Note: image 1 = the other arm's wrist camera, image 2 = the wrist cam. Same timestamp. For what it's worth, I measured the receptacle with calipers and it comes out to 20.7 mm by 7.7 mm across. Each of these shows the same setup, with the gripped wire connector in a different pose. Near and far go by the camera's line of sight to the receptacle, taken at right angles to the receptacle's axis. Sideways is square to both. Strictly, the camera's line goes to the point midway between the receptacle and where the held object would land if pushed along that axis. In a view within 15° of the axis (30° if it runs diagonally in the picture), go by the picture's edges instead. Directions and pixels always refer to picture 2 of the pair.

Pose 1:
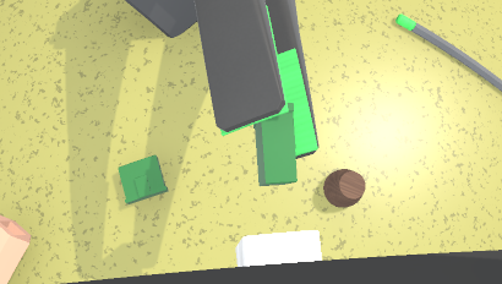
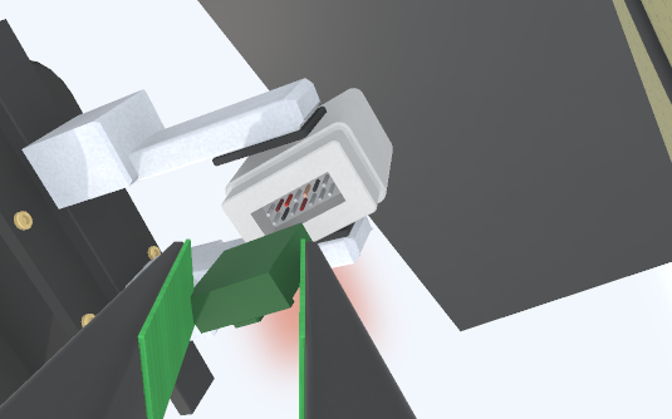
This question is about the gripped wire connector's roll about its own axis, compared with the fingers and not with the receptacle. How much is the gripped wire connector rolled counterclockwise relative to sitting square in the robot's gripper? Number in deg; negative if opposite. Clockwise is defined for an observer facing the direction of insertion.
31
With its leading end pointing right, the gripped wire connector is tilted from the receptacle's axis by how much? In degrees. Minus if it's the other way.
7
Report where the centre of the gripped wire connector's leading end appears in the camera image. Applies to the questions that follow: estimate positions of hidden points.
[271, 251]
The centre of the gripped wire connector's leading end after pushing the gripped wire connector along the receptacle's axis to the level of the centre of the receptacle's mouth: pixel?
[283, 224]

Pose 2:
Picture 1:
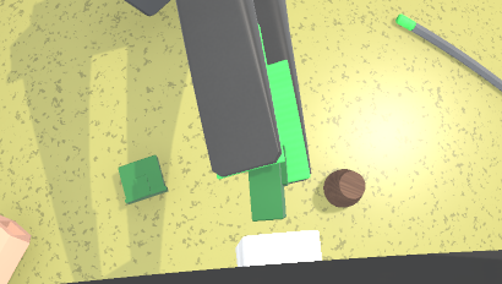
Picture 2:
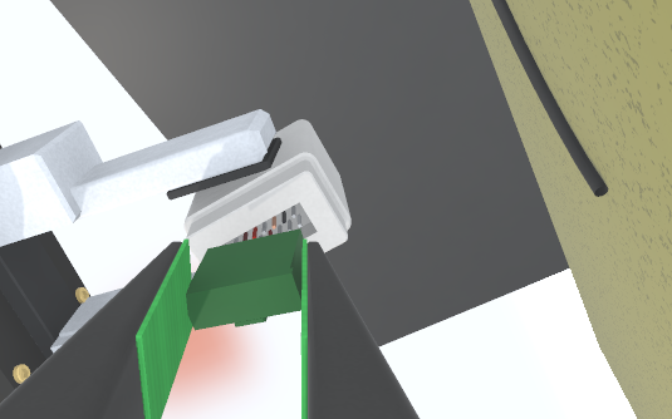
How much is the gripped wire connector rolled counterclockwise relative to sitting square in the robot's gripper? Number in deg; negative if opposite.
16
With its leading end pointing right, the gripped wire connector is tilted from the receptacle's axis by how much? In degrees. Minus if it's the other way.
7
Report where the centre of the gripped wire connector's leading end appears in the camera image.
[259, 253]
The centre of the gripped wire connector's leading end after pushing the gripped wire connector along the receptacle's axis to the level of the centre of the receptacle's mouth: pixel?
[260, 244]

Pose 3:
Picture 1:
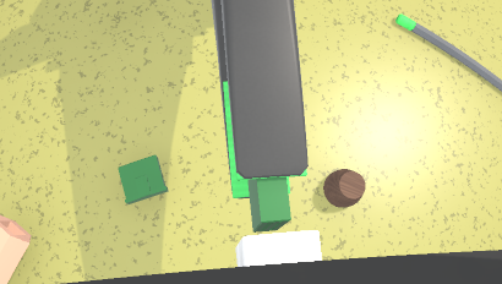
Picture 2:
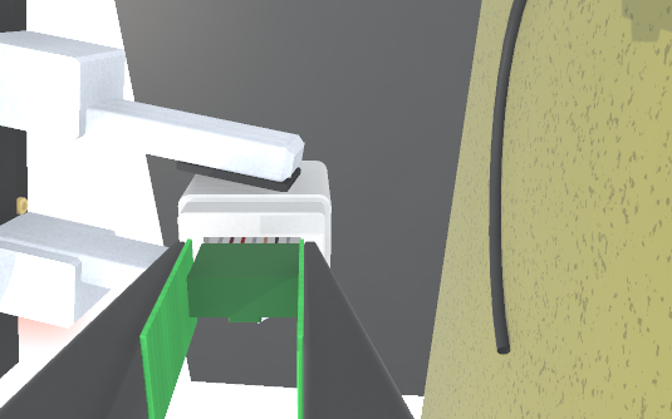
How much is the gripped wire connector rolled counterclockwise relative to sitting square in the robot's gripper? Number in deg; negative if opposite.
0
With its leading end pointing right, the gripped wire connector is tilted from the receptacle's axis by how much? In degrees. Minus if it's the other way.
0
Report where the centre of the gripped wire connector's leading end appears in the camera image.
[251, 259]
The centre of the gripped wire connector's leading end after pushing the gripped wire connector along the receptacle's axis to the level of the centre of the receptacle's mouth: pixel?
[252, 254]

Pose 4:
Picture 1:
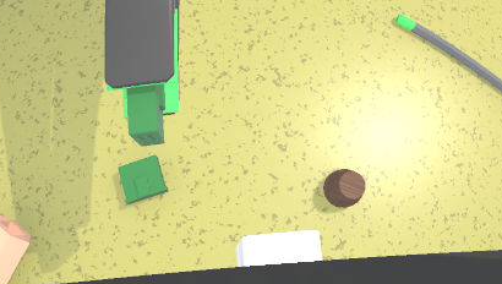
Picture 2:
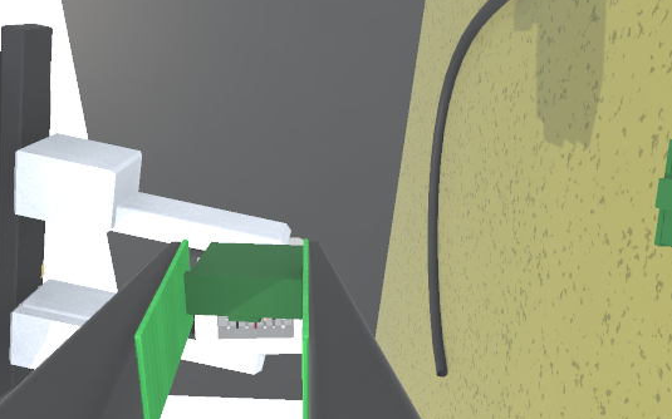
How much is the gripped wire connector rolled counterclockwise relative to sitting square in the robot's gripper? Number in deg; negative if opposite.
0
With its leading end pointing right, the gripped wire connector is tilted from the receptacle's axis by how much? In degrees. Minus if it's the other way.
11
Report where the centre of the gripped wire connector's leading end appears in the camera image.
[260, 260]
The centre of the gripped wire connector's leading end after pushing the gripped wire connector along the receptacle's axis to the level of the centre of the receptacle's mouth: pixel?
[256, 215]
